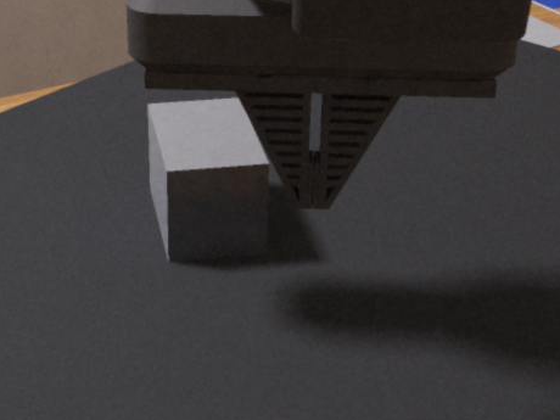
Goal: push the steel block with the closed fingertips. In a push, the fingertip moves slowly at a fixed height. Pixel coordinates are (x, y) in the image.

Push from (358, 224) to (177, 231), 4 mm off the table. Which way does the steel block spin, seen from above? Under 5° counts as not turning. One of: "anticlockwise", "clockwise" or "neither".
clockwise
